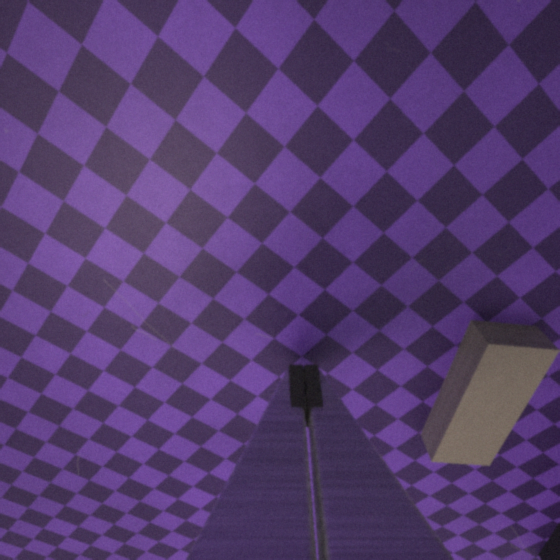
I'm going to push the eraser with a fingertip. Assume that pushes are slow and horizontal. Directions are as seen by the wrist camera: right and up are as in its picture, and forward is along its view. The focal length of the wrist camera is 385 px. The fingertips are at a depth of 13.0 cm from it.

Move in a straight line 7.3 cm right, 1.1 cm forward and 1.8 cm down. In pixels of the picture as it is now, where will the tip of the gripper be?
[501, 415]

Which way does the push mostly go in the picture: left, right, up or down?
right

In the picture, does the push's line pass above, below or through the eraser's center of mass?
Below it

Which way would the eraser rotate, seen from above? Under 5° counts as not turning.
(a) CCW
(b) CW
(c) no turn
a
